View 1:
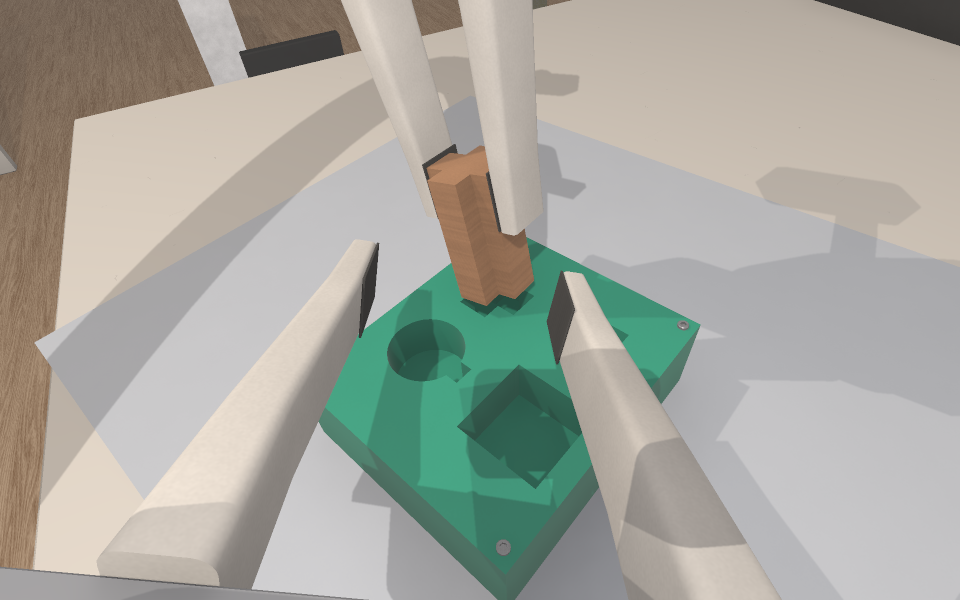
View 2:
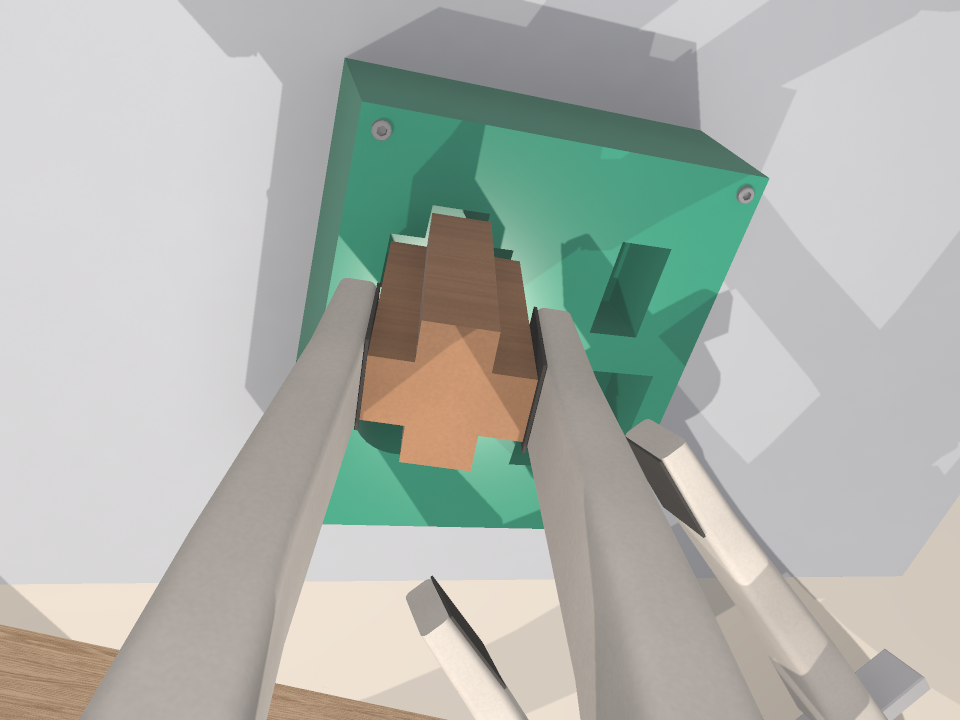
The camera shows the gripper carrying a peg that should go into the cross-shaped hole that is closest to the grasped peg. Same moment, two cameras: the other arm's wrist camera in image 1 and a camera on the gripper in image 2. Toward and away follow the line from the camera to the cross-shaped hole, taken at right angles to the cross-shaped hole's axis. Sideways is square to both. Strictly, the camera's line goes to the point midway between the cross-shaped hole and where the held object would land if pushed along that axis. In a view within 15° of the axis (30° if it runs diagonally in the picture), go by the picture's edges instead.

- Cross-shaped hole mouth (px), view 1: (496, 289)
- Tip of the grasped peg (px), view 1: (496, 281)
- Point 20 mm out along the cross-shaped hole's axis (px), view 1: (494, 257)
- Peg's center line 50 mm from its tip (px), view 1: (472, 182)
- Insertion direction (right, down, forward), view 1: [0.05, 0.69, 0.72]
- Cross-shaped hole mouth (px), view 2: (446, 268)
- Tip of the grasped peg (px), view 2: (451, 277)
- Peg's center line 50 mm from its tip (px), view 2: (448, 378)
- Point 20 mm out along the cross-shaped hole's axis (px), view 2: (463, 305)
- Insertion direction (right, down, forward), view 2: [-0.22, -0.54, 0.81]
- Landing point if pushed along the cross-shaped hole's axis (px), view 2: (447, 268)
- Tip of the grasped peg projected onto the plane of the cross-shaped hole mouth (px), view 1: (496, 289)

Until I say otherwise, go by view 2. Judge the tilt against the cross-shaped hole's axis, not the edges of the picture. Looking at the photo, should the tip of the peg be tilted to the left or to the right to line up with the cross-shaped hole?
To the left.

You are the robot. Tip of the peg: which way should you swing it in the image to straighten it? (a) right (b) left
b

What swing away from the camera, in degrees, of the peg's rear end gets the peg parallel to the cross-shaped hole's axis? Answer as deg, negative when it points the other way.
8

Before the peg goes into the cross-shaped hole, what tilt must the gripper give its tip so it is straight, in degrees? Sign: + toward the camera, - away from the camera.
+8°

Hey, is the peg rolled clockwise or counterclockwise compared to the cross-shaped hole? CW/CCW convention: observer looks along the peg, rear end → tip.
Counterclockwise

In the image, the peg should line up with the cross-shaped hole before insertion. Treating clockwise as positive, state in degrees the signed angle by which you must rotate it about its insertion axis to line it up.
+4°

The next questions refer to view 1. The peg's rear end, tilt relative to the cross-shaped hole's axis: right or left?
Left

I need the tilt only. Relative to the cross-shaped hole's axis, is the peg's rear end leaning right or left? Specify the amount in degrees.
Left, 9°
